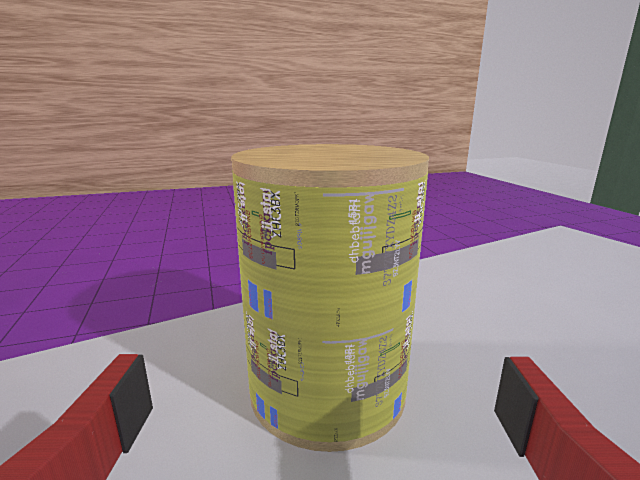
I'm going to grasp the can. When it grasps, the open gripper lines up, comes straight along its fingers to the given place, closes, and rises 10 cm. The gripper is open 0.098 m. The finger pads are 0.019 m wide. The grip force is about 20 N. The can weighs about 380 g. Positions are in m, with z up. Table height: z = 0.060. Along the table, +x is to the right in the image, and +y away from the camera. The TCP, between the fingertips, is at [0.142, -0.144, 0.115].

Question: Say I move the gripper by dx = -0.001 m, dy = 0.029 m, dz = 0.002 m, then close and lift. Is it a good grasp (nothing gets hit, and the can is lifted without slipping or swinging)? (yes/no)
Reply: no

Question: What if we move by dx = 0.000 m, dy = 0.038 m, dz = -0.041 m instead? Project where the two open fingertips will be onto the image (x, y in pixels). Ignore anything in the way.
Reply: [202, 400] and [441, 402]

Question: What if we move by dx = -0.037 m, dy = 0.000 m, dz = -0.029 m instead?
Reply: [42, 458] and [361, 461]

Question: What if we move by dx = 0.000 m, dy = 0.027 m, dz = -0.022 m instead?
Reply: [188, 380] and [456, 382]

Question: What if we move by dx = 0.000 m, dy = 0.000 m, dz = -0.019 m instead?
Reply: [158, 433] and [488, 435]

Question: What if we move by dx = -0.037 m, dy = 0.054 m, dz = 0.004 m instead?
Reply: [112, 283] and [351, 284]
